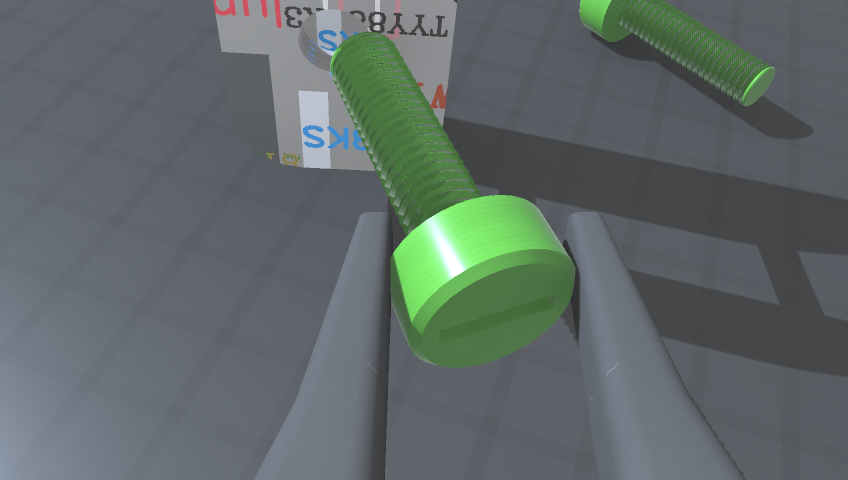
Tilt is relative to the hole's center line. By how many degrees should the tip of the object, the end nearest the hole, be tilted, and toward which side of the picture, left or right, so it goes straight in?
20.5° to the right
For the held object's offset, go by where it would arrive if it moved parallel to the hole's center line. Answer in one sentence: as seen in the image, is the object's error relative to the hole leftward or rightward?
Its error is rightward.
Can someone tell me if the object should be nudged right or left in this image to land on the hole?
It should be nudged left.
